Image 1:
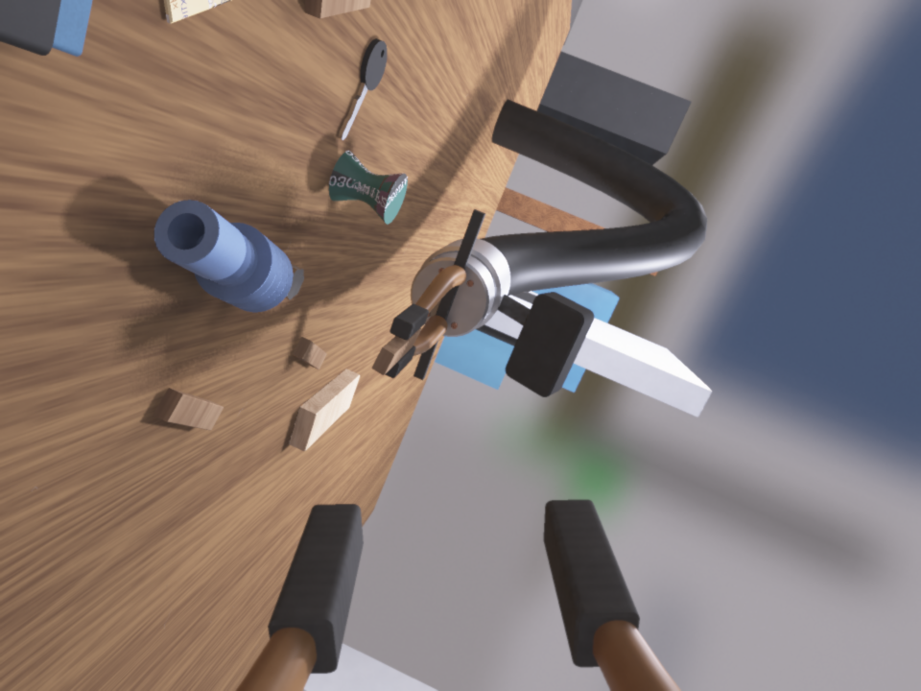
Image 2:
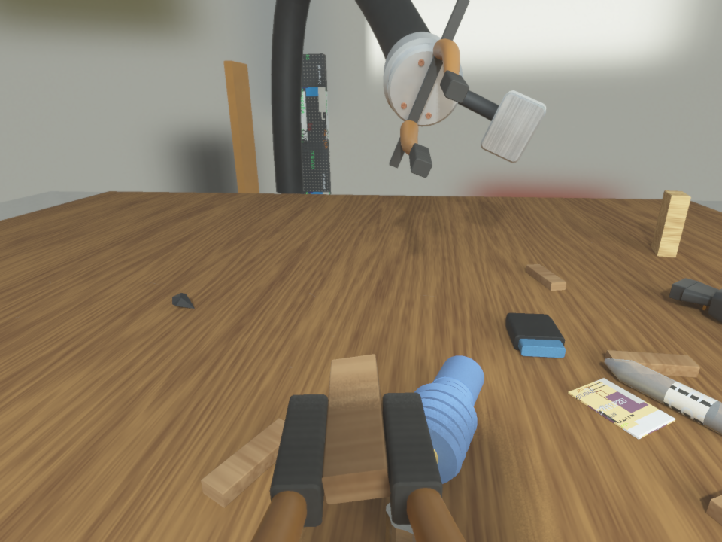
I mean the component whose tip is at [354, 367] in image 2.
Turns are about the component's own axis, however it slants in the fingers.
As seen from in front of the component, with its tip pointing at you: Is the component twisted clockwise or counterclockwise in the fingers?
Clockwise
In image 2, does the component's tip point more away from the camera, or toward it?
Away
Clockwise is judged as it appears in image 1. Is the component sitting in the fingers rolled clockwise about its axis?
Yes
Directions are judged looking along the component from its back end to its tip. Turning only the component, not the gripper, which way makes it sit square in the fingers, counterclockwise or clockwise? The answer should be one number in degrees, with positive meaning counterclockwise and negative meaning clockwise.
-8
